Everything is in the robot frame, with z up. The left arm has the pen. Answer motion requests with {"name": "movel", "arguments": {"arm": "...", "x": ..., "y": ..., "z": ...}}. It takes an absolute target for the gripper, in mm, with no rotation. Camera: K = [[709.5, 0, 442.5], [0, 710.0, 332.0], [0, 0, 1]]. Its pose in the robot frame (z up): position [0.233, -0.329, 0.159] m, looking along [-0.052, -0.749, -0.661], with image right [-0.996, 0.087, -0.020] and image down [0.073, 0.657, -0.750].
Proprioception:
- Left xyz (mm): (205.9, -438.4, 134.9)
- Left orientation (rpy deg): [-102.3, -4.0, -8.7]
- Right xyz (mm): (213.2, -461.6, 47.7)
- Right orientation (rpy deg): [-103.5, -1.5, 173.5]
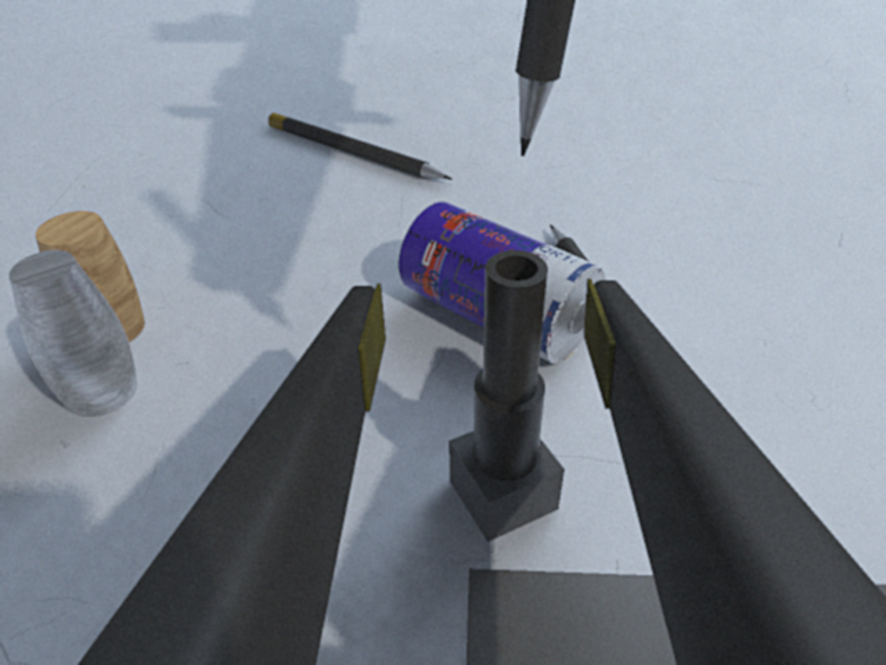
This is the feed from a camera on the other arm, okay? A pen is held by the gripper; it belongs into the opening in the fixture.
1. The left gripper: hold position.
{"name": "movel", "arguments": {"arm": "left", "x": 205.9, "y": -438.4, "z": 134.9}}
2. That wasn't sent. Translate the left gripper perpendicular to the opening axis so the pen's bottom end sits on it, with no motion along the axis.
{"name": "movel", "arguments": {"arm": "left", "x": 206.2, "y": -436.2, "z": 134.9}}
